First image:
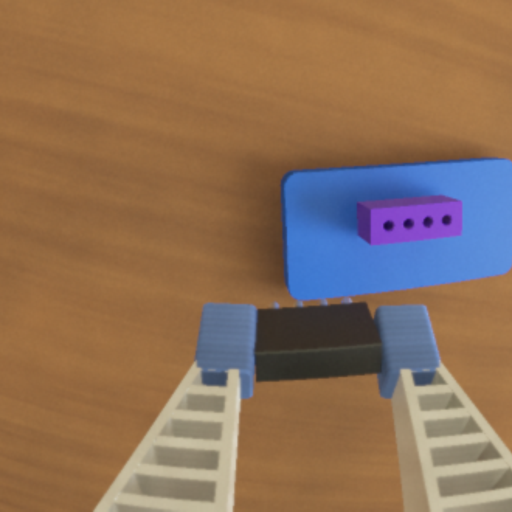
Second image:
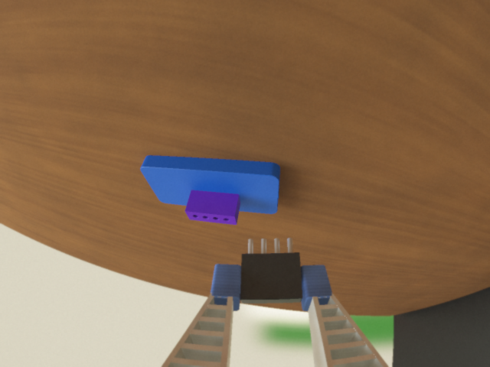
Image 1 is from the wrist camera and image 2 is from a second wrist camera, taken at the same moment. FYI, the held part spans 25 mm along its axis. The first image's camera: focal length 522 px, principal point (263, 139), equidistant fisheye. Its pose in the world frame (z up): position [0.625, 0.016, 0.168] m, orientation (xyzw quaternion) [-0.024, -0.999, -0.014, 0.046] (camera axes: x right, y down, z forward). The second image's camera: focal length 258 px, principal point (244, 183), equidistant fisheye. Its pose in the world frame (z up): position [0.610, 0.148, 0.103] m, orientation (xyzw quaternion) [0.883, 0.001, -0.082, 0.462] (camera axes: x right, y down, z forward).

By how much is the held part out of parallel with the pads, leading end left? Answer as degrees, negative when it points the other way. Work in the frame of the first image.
0
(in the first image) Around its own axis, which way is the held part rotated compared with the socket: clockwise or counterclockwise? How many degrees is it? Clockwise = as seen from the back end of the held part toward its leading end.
Counterclockwise, 1°
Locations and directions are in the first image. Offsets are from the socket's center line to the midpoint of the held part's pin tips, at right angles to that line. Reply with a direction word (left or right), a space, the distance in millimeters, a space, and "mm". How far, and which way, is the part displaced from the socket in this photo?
left 28.6 mm
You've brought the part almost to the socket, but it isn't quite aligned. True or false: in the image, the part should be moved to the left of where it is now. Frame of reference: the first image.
False
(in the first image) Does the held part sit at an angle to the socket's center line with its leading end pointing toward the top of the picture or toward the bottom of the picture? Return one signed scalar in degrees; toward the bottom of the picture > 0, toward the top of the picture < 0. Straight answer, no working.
-5
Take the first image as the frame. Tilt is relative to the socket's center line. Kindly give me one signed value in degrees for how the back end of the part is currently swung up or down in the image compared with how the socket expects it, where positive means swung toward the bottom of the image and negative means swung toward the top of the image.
+5°
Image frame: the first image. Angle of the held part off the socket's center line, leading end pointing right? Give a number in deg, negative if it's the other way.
7
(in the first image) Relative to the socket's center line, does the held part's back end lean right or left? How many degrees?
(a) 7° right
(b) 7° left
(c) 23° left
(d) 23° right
b
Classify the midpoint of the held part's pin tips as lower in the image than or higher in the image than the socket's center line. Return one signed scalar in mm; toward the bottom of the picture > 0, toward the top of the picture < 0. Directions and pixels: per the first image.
14.0
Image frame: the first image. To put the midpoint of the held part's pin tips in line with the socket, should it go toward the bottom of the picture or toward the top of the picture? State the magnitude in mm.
Up, 14.0 mm
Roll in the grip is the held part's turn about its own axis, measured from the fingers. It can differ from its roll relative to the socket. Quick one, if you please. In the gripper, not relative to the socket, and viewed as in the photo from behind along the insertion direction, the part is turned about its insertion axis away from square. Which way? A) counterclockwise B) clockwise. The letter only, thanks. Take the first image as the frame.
A
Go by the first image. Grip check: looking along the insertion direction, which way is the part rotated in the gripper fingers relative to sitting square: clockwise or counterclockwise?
Counterclockwise
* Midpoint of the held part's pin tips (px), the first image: (310, 303)
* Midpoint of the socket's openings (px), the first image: (418, 223)
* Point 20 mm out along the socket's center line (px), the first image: (454, 240)
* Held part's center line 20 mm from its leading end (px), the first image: (317, 350)
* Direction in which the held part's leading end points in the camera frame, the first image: [0.02, -0.12, 0.99]
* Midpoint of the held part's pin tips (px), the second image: (270, 239)
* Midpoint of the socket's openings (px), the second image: (210, 218)
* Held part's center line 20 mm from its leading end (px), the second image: (271, 288)
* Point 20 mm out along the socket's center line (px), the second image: (201, 257)
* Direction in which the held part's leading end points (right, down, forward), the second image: [0.03, -0.77, 0.64]
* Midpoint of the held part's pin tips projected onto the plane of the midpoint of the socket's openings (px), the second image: (273, 211)
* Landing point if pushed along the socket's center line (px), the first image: (300, 285)
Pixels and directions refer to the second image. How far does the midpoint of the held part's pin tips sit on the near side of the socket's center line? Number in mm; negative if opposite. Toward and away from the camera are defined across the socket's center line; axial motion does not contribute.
17.4
